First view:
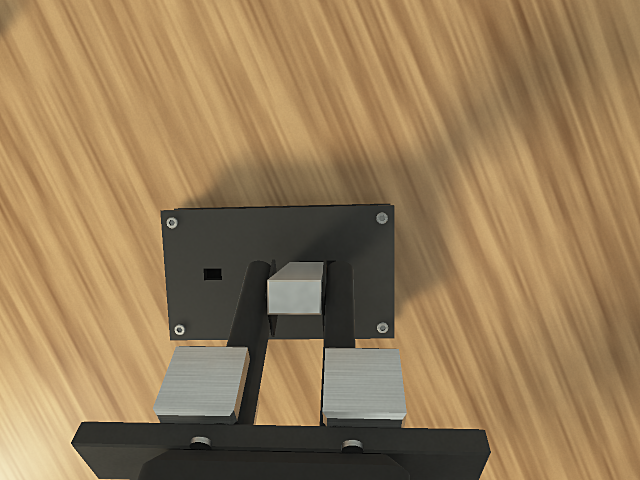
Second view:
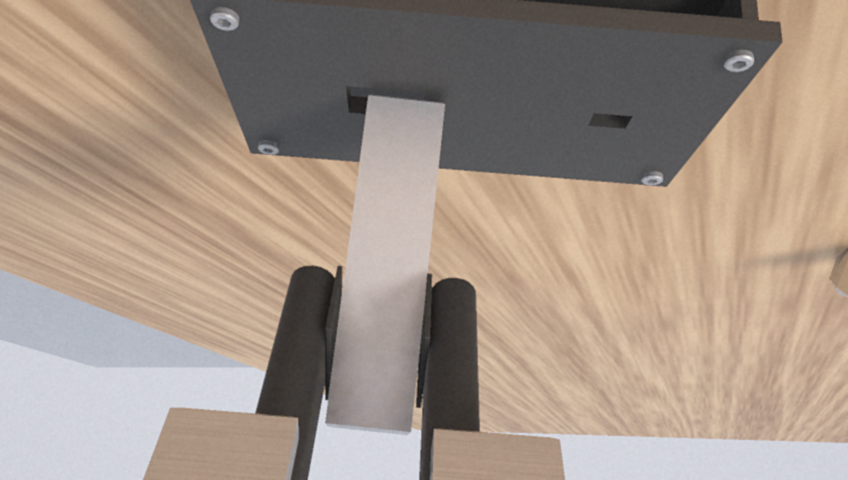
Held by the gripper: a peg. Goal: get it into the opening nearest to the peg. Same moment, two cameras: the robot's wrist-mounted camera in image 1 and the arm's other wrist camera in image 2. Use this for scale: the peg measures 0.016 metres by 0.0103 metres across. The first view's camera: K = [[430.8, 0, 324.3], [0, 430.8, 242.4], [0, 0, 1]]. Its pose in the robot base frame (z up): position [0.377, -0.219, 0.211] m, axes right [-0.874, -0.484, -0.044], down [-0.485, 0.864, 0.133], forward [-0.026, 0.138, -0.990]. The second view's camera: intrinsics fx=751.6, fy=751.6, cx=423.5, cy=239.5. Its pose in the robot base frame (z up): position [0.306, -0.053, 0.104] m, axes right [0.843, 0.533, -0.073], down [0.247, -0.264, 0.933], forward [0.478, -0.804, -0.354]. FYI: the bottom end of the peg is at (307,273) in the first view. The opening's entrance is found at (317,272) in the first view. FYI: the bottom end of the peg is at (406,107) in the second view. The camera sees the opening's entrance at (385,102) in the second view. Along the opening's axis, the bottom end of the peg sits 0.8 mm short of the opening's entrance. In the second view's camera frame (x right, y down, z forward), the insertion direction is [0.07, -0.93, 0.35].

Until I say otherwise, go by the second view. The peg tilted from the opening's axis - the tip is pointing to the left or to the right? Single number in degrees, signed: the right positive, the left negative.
1
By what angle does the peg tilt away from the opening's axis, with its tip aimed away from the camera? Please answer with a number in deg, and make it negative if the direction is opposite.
-6
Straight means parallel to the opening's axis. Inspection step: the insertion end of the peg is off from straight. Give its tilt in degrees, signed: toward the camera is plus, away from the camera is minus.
6°
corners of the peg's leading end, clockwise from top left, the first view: (291,263), (324,263), (324,283), (291,283)
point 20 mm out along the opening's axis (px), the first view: (315,282)
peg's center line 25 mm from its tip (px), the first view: (304,279)
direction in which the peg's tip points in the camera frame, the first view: [0.02, -0.04, 1.00]
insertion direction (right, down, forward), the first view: [0.04, -0.13, 0.99]
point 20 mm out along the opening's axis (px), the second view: (376,187)
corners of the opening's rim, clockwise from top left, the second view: (345,86), (425,92), (423,118), (348,112)
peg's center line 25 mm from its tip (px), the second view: (393,219)
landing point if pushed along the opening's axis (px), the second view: (406,104)
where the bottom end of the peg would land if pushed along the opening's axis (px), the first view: (307,272)
